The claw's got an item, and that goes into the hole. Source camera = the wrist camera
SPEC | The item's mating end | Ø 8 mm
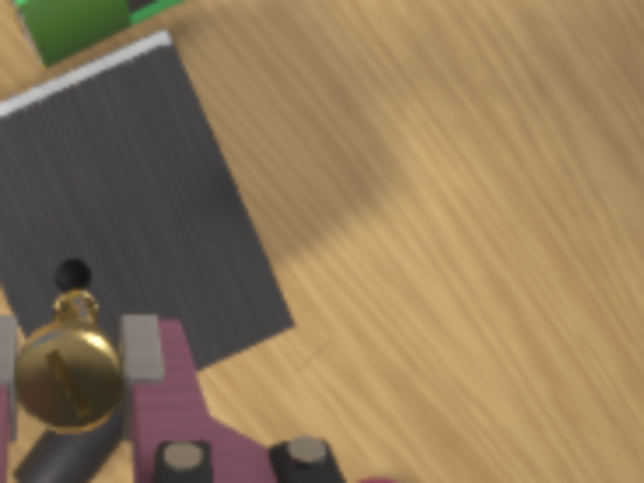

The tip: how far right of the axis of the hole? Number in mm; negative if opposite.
0
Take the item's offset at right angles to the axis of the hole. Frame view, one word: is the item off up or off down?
up
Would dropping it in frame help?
Yes
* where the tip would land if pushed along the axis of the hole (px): (74, 262)
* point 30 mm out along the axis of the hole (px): (74, 313)
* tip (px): (76, 311)
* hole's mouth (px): (73, 277)
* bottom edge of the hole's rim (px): (73, 295)
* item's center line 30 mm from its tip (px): (70, 364)
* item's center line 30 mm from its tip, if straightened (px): (78, 365)
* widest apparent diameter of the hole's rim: 38 px
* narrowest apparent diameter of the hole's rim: 37 px
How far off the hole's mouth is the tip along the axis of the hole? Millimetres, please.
Hard to tell from nearly end-on: about 35 to 57 mm. A side view would help.
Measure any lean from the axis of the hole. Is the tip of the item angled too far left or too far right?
Too far right
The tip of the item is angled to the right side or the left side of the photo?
It is angled to the right side.
